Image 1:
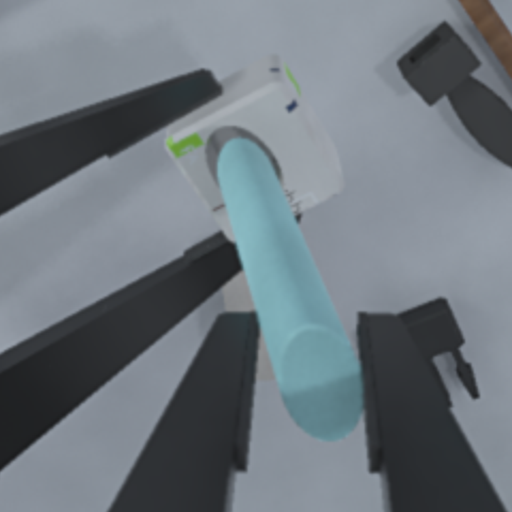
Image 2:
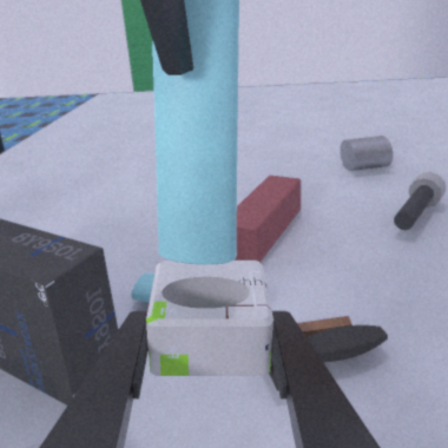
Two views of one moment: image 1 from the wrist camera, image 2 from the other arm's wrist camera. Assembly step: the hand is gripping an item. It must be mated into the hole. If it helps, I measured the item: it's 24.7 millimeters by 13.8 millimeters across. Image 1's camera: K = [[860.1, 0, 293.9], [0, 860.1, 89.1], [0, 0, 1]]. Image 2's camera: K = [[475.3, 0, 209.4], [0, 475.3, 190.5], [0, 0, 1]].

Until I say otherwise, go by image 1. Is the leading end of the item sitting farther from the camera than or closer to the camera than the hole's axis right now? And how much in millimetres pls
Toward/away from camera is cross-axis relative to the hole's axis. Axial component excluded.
closer, 3.4 mm
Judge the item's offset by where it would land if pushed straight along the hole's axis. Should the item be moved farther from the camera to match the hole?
Yes
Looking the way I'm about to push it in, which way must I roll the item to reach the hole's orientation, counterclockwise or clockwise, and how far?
Counterclockwise, 13°.
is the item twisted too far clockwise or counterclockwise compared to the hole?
clockwise
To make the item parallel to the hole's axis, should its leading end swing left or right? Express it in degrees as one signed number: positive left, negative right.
-8
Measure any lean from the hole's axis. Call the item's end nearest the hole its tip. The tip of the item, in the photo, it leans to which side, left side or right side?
left
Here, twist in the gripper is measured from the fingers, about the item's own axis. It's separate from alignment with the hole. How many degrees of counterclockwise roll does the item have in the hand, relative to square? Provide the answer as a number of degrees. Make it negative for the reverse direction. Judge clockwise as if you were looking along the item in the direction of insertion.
16
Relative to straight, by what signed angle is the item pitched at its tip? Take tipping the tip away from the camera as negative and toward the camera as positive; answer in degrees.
-4°
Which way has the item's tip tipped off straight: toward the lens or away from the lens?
Away from the lens, by 4°.
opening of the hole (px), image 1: (245, 169)
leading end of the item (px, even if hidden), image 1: (247, 181)
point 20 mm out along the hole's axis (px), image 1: (247, 211)
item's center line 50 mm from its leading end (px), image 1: (288, 292)
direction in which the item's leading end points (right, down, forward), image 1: [-0.21, -0.33, 0.92]
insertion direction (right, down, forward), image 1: [-0.07, -0.41, 0.91]
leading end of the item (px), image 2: (197, 256)
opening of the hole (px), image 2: (205, 291)
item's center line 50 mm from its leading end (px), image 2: (195, 92)
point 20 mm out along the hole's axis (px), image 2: (205, 236)
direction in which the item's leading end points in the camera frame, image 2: [0.00, 0.97, 0.25]
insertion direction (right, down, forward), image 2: [0.00, 0.92, 0.39]
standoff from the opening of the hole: 11.8 mm
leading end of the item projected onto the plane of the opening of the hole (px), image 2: (197, 287)
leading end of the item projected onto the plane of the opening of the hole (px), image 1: (246, 158)
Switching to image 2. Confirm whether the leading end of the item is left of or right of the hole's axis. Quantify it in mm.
left, 2.7 mm
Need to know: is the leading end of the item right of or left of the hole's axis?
left
